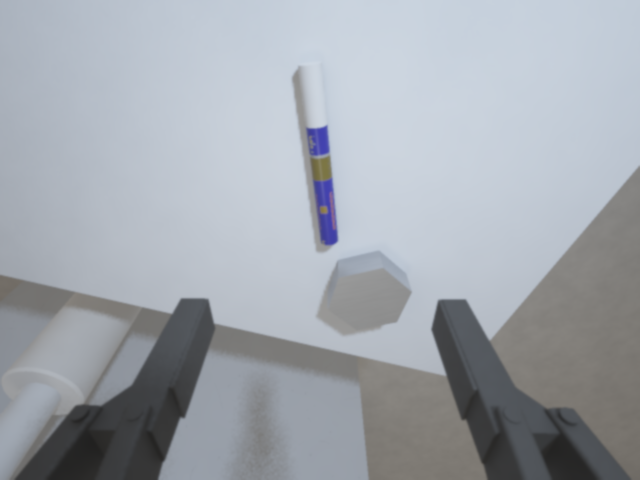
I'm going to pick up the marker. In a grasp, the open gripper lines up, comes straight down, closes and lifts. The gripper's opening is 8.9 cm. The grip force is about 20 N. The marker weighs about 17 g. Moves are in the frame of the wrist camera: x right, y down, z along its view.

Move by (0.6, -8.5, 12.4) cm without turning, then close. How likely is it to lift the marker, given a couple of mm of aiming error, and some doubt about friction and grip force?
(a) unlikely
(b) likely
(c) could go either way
a

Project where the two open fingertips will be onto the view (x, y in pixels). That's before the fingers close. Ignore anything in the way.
(269, 166) and (388, 166)
